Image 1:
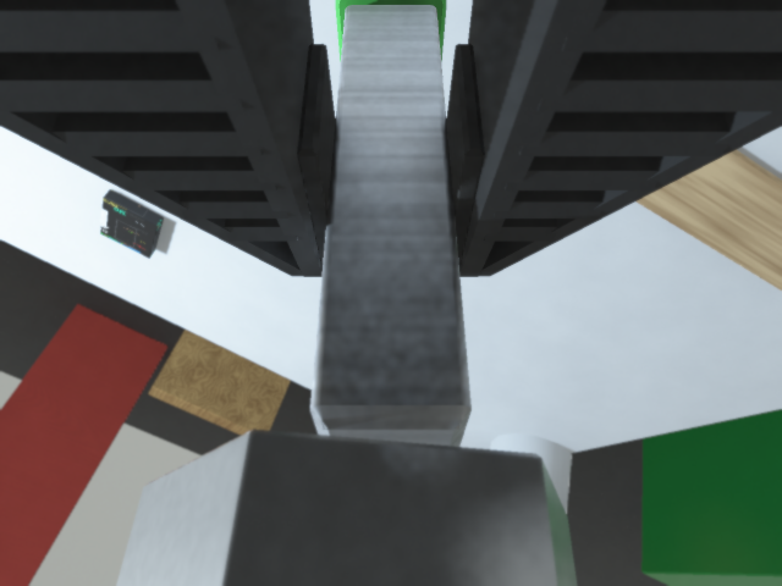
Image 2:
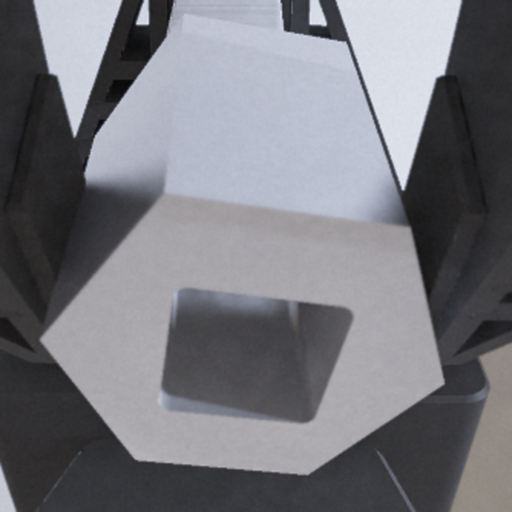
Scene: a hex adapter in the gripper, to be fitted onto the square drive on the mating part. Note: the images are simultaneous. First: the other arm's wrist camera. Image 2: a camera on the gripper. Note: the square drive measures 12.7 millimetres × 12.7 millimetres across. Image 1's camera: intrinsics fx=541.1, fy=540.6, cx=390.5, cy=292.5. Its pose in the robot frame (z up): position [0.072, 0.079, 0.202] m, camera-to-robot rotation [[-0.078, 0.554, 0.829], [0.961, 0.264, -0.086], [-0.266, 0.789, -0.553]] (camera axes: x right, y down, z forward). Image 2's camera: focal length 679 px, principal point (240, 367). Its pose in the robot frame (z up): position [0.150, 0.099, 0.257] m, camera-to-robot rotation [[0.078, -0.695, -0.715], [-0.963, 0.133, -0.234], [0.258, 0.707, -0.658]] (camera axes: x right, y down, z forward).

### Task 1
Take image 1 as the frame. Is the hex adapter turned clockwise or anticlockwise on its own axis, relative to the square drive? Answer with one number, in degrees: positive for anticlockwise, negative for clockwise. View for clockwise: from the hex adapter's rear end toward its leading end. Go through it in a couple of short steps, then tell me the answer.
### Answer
Across its leading end, its midline runs from (159, 483) to (554, 511)
Matched to the square drive, that would run from (168, 491) to (566, 504)
So it's rolled about 10° clockwise
So: -10
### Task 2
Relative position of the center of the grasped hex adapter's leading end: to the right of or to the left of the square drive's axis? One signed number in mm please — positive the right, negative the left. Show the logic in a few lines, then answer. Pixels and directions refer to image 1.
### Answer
Leading end at (366, 498), square drive at (390, 449)
Gap along the axis ≈ 4.9 mm
Pushed straight on, it lands at (367, 433)
Its miss has a component of 23.2 px to the left
Scale that way ≈ 12.16 px/mm
Offset = 23.2 / 12.16 = 1.9 mm
So: -1.9
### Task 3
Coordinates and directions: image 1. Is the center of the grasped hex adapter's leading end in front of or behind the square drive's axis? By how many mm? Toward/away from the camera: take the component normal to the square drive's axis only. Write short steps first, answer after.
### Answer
Image 1: leading end at (366, 498), square drive at (390, 449)
Image 2: leading end at (241, 157), square drive at (225, 100)
Let g be the gap along the axis, d the offset away from image 1's camera, and s the offset to the right in image 1
s ≈ -1.9 mm
In image 1 it looks 3.4 mm out along the axis: 0.95 g + 0.3 d + 0.01 s = 3.4
In image 2 it looks 5.7 mm out along the axis: 0.41 g - 0.91 d + 0.05 s = 5.7
Solving: g = 4.9 mm, d = -4.2 mm
So: In front, 4.2 mm
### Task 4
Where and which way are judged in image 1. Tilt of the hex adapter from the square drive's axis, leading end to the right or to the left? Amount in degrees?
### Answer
Right, 2 degrees
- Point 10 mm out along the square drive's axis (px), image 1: (390, 581)
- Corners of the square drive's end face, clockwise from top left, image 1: (322, 428), (459, 428), (447, 467), (334, 467)
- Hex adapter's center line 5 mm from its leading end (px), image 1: (362, 573)
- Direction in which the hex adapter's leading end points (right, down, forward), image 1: [0.03, -0.83, 0.55]
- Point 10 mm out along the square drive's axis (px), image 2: (222, 144)
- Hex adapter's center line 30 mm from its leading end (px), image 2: (249, 347)
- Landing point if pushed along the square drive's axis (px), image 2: (241, 135)
